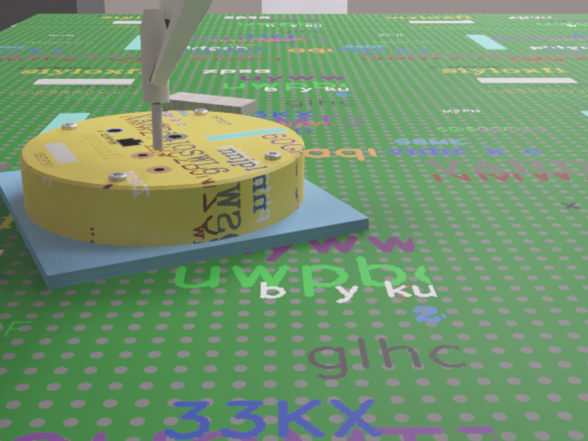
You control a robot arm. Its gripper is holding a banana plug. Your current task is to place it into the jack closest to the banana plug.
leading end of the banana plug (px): (158, 150)
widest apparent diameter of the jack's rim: 11 px
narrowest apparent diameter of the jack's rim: 3 px
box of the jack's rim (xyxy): [153, 168, 164, 171]
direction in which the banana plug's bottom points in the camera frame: [0.02, 0.99, 0.13]
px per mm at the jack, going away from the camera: 0.8
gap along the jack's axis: 8 mm
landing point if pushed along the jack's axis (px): (159, 169)
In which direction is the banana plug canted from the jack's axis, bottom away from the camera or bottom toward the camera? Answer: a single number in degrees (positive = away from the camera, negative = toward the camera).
-13
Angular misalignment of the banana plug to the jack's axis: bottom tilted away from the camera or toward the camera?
toward
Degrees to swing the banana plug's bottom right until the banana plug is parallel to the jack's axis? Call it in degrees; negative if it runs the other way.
1
